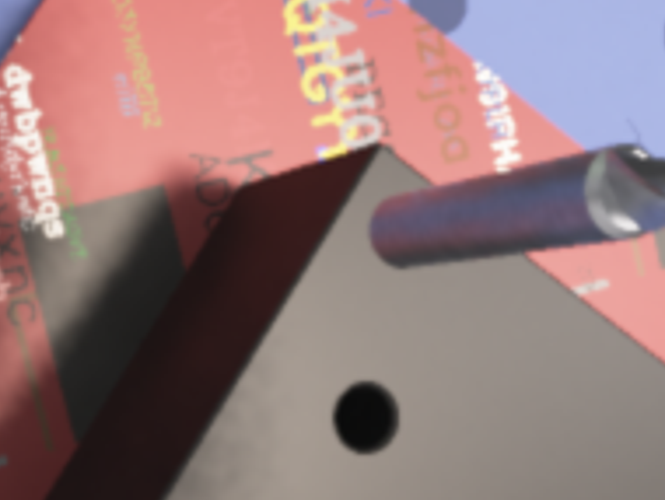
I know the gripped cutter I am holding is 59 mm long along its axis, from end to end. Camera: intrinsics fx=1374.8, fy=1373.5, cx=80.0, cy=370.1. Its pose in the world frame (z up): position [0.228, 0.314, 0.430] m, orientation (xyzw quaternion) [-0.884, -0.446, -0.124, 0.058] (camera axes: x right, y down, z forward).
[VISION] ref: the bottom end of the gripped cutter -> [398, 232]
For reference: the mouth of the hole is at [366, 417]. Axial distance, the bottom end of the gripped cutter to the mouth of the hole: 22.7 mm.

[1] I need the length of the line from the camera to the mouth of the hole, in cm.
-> 13.2 cm
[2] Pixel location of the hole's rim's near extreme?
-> [337, 419]
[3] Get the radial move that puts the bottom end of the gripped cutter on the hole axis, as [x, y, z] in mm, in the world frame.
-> [17.7, -1.7, 0.0]
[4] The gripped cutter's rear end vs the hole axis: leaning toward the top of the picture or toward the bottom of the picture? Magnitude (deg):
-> Up, 0.1°
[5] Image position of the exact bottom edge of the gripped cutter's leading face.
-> [399, 261]
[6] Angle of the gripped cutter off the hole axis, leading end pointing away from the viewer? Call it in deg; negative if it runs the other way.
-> -0.7
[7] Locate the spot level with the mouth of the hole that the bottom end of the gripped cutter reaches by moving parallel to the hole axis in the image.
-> [276, 254]
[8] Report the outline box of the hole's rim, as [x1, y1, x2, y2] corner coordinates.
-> [337, 386, 394, 449]
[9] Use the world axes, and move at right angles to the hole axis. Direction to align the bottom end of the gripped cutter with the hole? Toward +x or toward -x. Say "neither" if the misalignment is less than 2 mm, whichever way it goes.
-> +x
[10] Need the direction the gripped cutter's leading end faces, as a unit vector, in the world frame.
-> [0.00, -0.01, -1.00]
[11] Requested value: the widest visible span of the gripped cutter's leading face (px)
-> 59 px
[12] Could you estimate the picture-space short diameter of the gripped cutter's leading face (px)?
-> 52 px
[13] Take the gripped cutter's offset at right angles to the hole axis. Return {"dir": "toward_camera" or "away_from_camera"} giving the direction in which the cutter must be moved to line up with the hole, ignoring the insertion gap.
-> {"dir": "away_from_camera"}
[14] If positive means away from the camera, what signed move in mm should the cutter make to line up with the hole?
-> +8.6 mm
